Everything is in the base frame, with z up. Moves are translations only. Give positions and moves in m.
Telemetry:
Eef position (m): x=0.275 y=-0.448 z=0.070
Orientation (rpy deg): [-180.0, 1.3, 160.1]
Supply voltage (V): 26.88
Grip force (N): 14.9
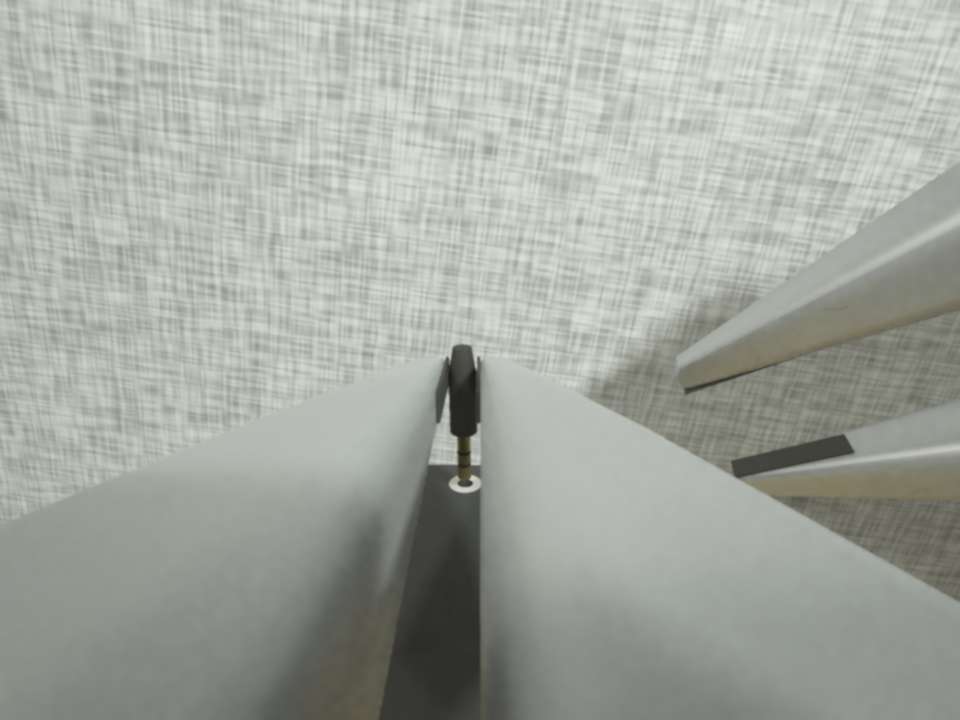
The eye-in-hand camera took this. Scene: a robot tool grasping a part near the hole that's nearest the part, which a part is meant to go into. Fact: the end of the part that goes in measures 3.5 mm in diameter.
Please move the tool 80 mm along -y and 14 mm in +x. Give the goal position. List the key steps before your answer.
Now at x=0.275 y=-0.448 z=0.070
Move by x=0.014 y=-0.080 z=0.000
x: 0.275 + 0.014 = 0.289
y: -0.448 - 0.080 = -0.528
z: 0.070 + 0.000 = 0.070
Final answer: x=0.289 y=-0.528 z=0.070
